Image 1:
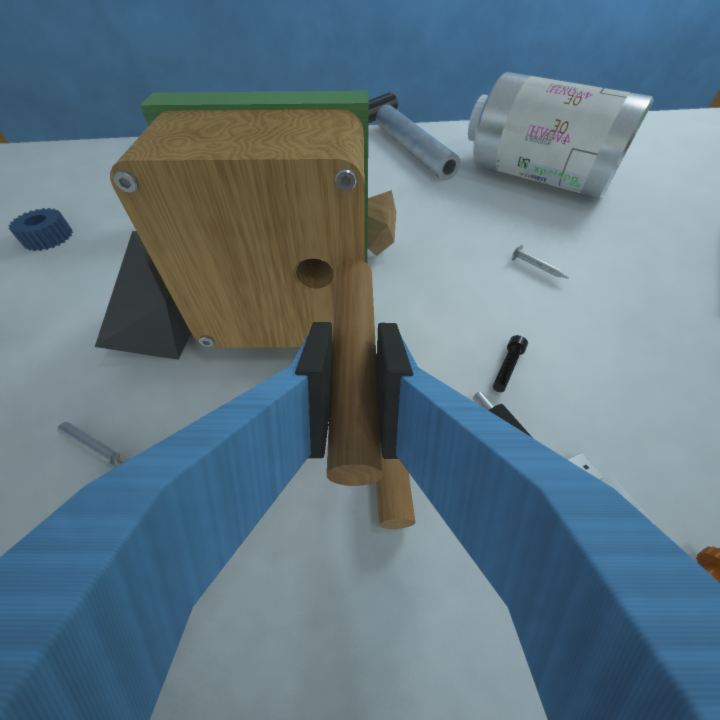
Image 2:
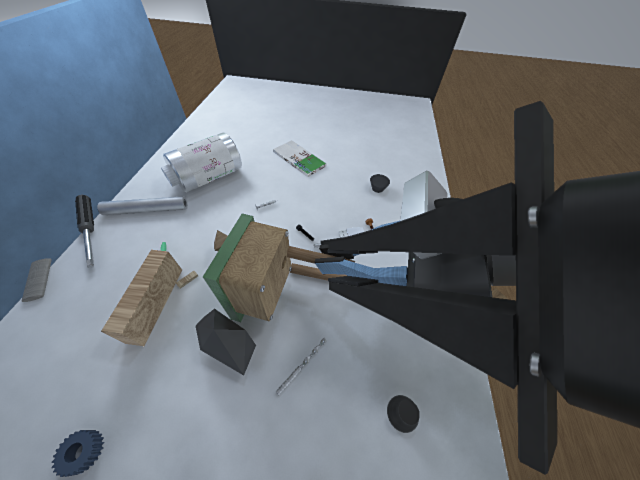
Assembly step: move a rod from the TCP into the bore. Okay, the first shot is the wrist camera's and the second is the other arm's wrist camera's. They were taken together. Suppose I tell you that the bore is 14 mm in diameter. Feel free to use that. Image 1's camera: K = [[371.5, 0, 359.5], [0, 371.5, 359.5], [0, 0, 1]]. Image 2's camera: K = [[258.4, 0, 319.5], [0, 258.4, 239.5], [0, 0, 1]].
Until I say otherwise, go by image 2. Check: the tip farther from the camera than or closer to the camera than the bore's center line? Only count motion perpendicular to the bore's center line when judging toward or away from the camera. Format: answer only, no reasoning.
farther
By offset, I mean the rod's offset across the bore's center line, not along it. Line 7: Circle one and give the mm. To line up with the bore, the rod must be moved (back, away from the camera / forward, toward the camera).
Forward, toward the camera, 6.7 mm
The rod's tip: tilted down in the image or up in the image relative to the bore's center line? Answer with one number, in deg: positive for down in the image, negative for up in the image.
1
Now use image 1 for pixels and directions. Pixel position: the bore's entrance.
(314, 275)
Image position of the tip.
(353, 274)
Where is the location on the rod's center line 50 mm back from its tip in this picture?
(354, 385)
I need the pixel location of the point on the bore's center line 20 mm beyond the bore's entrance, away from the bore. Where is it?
(310, 313)
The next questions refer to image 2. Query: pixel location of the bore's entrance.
(284, 262)
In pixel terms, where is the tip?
(288, 251)
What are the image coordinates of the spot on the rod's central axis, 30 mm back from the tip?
(313, 257)
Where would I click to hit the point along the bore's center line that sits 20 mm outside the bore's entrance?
(301, 266)
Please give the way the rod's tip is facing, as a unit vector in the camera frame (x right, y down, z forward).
[-0.97, -0.22, 0.12]
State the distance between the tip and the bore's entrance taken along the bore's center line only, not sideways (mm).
0.3 mm
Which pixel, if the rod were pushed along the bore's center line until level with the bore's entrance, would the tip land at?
(288, 251)
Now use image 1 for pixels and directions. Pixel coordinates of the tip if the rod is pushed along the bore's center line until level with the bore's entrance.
(353, 273)
